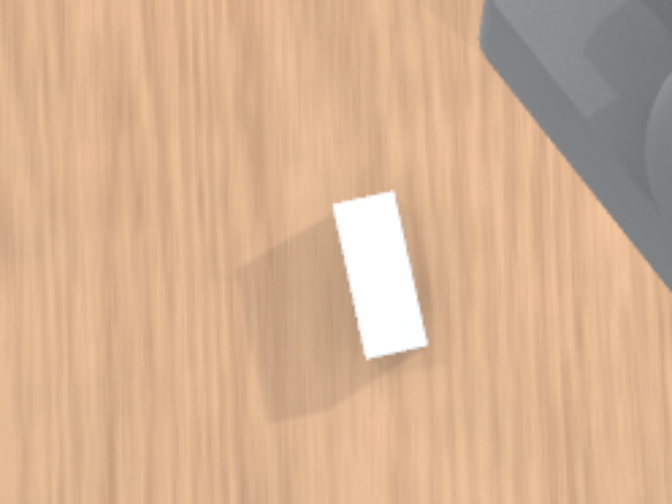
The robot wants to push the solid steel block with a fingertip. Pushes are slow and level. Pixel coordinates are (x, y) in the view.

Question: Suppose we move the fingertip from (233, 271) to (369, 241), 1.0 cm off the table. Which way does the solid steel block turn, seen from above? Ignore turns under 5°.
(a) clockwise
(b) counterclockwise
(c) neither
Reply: a
